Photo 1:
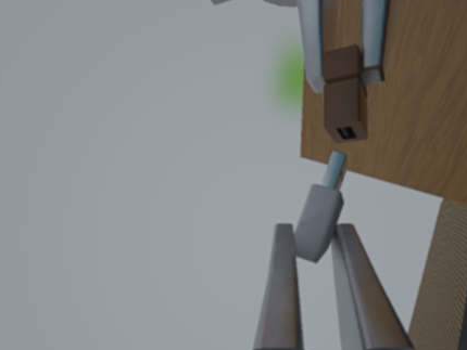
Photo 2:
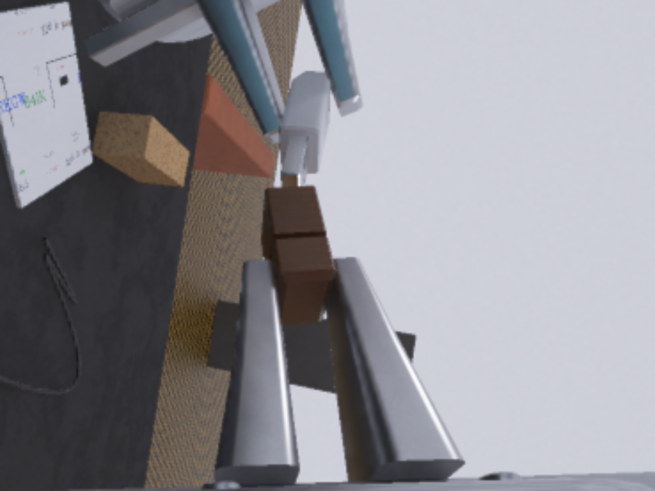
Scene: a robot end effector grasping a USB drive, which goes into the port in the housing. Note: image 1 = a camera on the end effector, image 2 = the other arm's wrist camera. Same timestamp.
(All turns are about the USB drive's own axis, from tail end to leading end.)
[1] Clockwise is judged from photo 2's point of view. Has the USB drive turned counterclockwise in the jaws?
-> no
